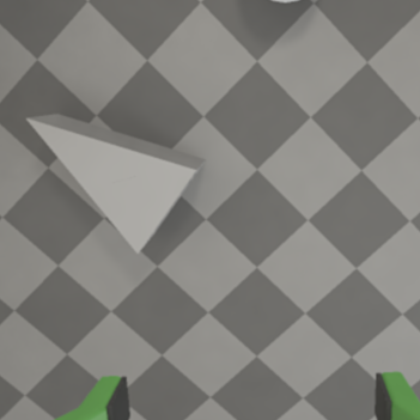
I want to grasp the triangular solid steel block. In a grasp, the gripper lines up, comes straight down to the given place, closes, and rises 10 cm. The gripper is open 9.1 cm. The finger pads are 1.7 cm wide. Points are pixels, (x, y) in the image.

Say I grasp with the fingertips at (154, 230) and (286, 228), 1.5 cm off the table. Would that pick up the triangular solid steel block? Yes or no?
No
